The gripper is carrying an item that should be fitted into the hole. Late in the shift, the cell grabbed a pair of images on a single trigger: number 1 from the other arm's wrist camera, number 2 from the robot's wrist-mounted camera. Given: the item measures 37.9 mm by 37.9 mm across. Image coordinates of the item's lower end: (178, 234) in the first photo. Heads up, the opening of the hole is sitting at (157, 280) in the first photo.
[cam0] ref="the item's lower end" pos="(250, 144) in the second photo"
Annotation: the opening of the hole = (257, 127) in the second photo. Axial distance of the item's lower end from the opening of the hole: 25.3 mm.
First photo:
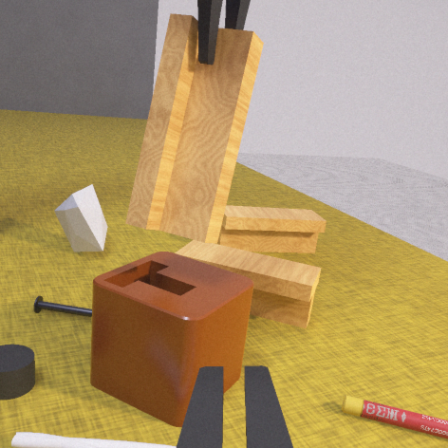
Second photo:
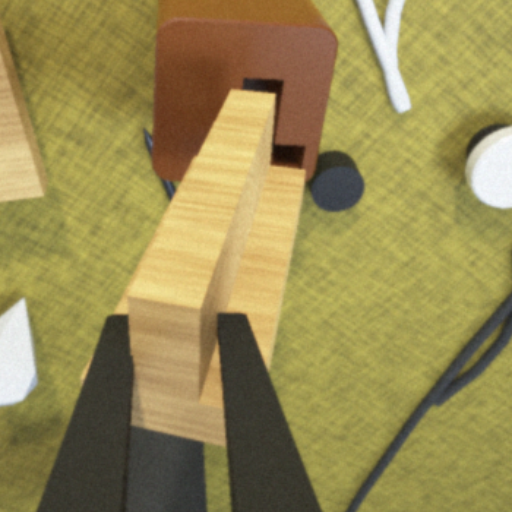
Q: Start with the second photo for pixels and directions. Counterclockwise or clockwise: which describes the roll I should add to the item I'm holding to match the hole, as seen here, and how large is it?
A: Clockwise, 3°.
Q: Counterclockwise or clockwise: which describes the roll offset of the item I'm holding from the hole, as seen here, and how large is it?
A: Counterclockwise, 3°.
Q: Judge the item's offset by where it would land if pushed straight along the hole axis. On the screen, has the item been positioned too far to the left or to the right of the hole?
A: It has been positioned too far to the left.
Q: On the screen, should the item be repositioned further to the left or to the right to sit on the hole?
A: It should be repositioned further to the right.
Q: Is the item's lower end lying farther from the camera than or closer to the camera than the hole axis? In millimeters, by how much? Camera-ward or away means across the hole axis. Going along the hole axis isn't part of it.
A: Closer, 7.5 mm
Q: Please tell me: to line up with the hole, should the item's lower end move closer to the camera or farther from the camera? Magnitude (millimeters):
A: Farther, 7.5 mm
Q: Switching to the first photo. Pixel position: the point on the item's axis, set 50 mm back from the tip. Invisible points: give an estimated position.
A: (200, 135)
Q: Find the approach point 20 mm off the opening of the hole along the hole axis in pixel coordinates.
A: (160, 243)
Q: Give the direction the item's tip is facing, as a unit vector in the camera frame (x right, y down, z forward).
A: [-0.23, 0.97, 0.10]
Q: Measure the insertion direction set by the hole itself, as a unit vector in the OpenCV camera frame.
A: [-0.13, 0.93, 0.35]
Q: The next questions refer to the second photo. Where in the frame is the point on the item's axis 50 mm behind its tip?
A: (218, 230)
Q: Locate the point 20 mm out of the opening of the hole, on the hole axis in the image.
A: (264, 153)
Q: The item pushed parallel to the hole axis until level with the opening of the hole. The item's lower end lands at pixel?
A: (242, 112)
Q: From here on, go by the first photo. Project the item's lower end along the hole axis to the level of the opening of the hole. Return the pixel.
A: (174, 279)
